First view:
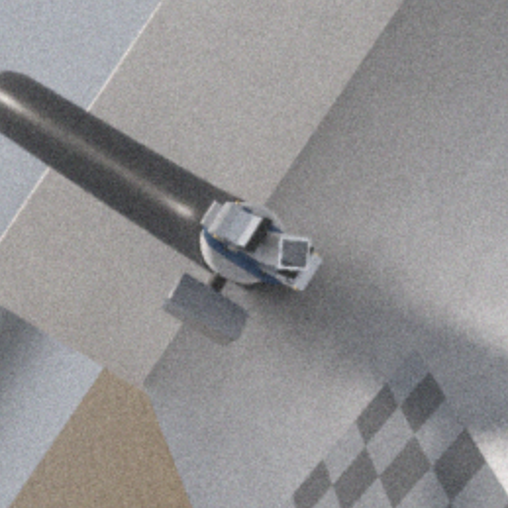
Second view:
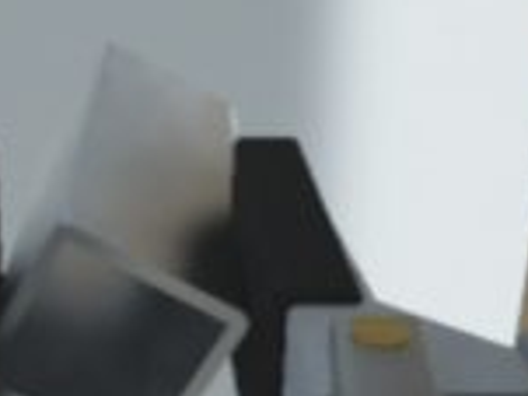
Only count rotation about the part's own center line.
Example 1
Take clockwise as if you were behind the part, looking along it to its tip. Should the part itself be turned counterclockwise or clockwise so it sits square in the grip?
counterclockwise
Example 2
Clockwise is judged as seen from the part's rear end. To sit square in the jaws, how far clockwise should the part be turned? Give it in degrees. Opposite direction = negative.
-29
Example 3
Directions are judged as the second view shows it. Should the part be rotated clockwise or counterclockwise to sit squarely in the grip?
counterclockwise
